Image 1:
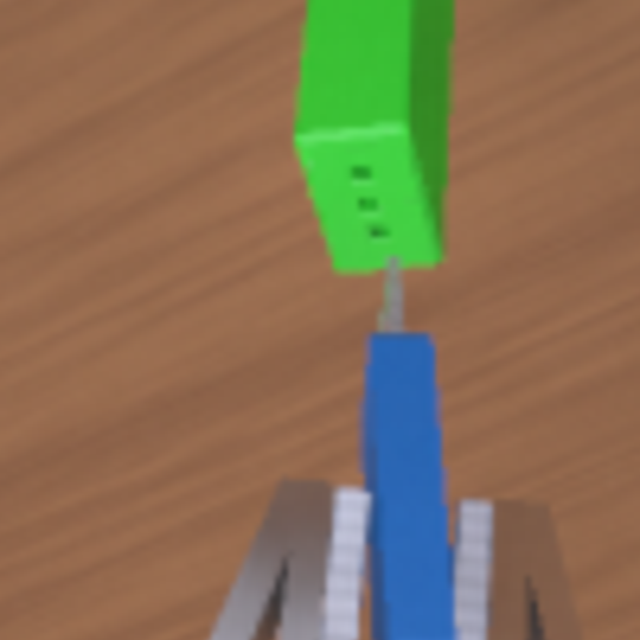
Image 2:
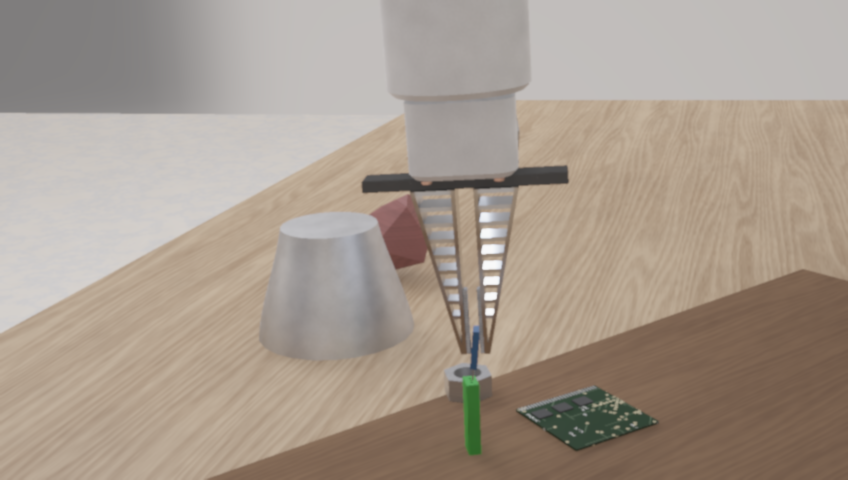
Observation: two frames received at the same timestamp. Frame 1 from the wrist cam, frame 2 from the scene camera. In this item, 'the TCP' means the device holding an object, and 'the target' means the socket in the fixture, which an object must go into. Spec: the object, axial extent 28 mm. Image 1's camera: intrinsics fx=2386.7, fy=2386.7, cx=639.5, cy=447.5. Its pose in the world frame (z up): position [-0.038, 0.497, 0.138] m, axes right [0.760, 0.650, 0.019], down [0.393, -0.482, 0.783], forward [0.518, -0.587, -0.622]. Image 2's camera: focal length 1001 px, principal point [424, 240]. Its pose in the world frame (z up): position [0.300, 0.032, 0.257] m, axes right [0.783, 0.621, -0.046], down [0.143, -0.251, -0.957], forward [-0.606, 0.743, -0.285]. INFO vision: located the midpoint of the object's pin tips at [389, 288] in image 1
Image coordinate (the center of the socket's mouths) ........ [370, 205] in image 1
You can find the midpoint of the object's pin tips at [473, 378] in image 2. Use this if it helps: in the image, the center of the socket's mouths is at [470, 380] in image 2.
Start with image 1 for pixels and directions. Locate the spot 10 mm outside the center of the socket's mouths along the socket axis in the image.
[361, 334]

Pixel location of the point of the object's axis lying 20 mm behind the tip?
[408, 572]

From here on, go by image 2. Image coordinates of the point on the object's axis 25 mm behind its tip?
[476, 333]

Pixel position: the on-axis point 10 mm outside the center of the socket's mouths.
[470, 362]

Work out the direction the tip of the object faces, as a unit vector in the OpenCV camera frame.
[-0.05, 0.94, 0.33]

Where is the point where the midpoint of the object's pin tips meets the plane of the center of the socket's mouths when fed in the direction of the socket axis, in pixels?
[473, 383]

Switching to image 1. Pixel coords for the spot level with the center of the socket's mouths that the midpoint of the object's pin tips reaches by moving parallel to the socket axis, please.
[391, 251]

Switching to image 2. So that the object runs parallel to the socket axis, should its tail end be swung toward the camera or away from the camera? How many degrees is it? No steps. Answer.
Away, 2.5°

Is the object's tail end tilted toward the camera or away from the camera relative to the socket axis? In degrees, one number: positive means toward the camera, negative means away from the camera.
2.5

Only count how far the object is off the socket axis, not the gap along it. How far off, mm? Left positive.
-1 mm

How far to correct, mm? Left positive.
1 mm

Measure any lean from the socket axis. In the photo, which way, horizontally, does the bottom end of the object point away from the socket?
Left

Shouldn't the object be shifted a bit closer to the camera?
No

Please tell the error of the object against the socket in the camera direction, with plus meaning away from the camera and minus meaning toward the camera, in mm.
-4 mm

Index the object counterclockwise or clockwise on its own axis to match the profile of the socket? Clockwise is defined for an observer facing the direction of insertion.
Counterclockwise

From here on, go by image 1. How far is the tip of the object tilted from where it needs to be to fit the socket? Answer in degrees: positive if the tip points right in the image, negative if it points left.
-5.7°

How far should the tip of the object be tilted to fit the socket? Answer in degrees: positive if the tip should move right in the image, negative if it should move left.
+5.7°

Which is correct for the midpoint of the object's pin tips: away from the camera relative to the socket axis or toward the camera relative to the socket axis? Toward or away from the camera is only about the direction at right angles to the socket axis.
Away

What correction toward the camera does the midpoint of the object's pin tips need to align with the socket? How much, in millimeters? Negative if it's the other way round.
4
